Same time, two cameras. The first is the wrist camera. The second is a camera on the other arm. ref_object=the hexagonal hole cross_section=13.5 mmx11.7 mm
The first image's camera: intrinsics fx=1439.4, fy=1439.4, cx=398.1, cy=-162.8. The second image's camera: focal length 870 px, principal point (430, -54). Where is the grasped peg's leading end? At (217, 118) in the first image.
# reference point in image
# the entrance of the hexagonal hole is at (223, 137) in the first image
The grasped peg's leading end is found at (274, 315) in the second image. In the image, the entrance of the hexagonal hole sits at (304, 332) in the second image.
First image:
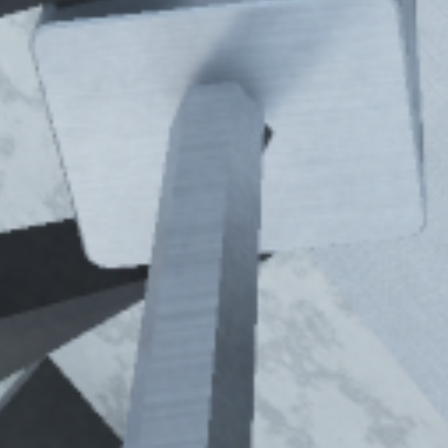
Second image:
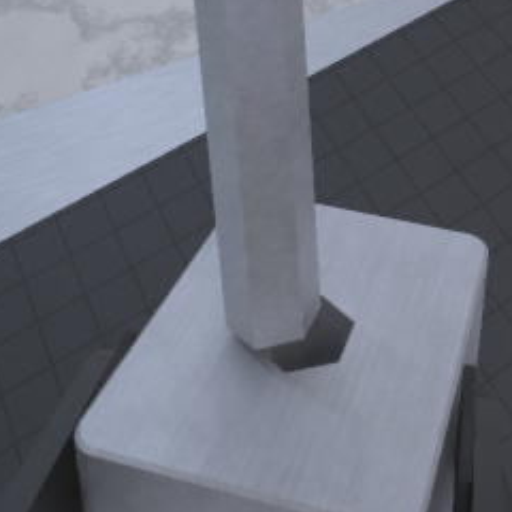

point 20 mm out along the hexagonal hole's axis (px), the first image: (208, 241)
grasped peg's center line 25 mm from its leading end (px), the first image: (206, 235)
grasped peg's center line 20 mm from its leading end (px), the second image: (263, 181)
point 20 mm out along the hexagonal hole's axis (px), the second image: (305, 206)
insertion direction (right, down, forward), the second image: [-0.06, 0.93, 0.37]
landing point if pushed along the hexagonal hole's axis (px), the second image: (274, 324)
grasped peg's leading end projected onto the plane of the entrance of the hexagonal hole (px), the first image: (218, 111)

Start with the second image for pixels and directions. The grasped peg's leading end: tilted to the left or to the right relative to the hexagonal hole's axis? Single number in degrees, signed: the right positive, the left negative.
3

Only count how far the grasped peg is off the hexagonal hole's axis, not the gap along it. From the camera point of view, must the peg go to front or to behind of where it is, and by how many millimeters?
To front, 1.6 mm

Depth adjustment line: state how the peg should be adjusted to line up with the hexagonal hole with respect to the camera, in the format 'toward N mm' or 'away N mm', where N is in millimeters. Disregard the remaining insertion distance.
toward 1.6 mm
